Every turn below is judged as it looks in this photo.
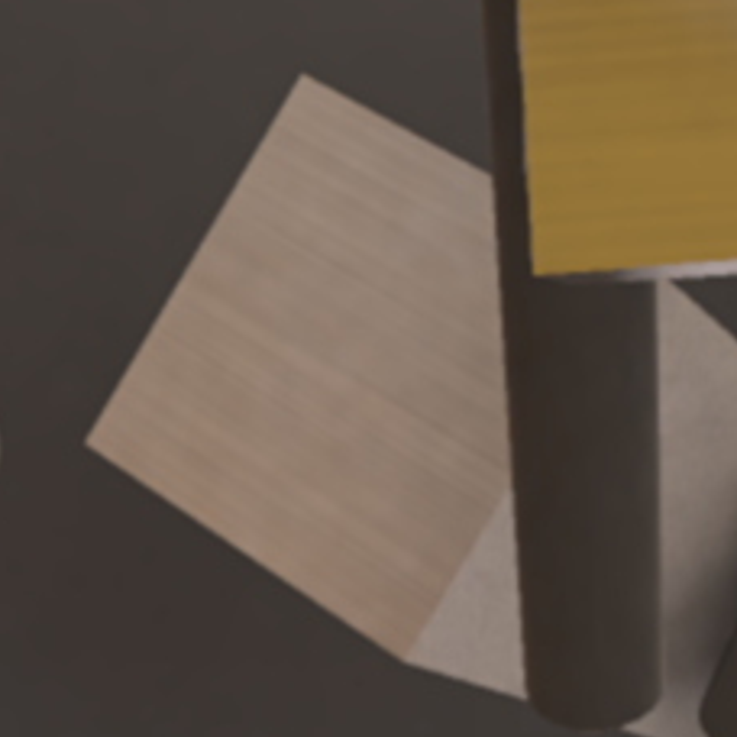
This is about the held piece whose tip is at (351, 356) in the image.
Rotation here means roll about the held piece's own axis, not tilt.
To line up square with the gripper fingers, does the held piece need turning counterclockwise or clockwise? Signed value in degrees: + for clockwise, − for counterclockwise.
-7
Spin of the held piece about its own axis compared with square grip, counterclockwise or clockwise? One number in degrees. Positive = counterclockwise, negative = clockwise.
-7
